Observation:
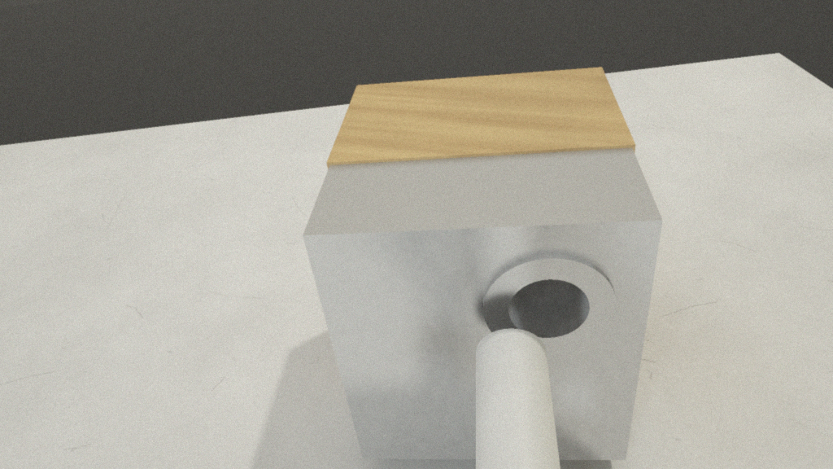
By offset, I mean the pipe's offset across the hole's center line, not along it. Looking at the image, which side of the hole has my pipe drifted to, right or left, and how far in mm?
Left, 9.0 mm
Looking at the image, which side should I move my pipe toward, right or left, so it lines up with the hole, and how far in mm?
Right, 9.0 mm
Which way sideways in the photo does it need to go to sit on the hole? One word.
right
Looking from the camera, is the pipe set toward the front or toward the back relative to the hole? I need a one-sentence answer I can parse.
It is set toward the back.
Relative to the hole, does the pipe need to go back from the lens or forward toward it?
Forward toward the lens, 6.8 mm.
